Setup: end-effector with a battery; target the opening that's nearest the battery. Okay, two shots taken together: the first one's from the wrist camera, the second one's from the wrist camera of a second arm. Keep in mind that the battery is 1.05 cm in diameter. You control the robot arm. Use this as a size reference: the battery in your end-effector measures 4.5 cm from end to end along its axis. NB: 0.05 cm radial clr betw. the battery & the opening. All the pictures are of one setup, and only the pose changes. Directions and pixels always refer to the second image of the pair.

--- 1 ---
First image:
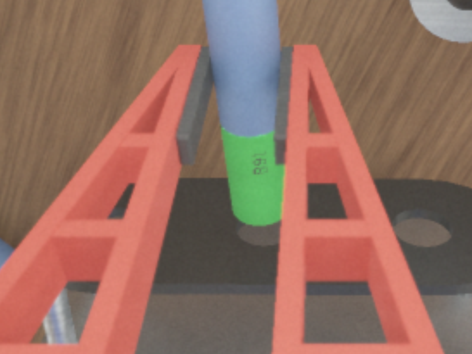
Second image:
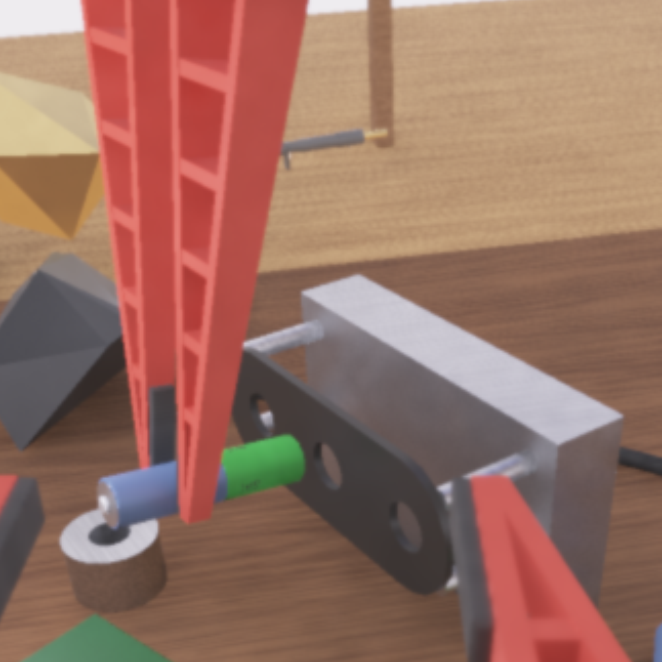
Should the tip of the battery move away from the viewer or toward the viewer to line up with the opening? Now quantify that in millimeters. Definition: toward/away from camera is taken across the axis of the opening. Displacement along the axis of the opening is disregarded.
3.3 mm away

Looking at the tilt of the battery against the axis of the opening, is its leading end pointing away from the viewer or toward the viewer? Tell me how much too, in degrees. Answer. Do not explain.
7 degrees away
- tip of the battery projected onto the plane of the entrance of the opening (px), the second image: (325, 445)
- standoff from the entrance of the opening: 8.8 mm

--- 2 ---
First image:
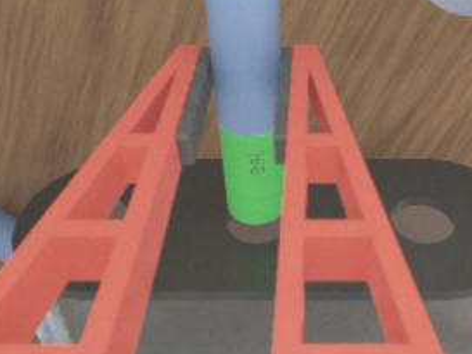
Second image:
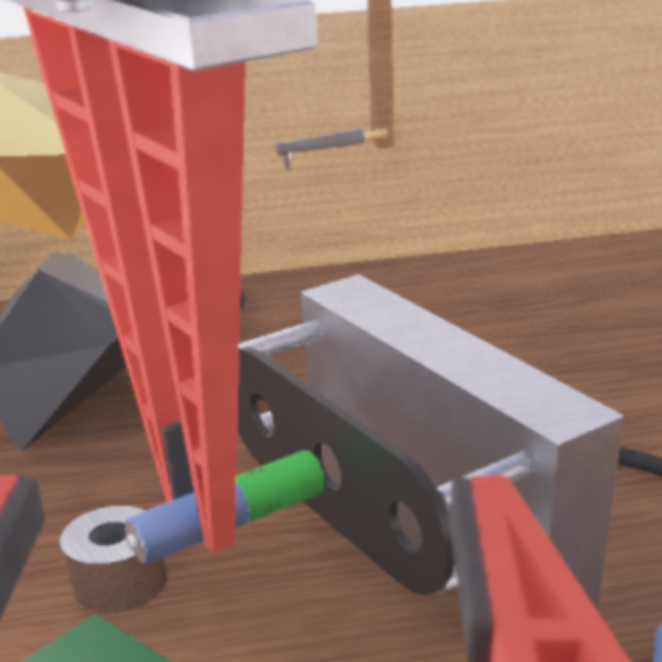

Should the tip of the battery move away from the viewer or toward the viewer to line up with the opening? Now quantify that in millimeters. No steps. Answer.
0.0 mm

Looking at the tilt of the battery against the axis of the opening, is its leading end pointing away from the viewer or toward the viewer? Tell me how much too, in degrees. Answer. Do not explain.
0 degrees
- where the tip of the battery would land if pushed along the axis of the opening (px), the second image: (327, 466)
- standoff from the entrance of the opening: 3.8 mm
